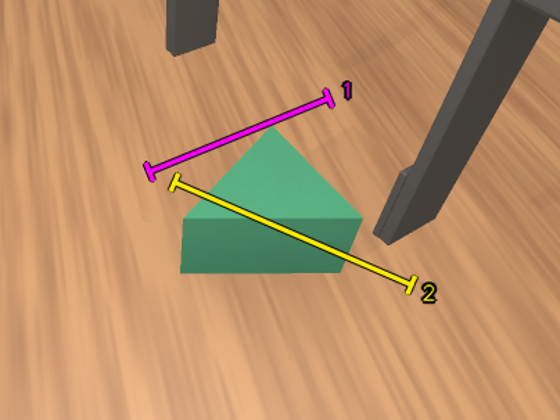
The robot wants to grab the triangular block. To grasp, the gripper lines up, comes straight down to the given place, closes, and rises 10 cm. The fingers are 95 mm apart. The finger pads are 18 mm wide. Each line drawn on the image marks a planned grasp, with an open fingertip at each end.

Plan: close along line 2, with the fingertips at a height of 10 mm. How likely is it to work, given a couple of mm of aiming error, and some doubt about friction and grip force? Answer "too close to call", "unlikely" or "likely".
likely
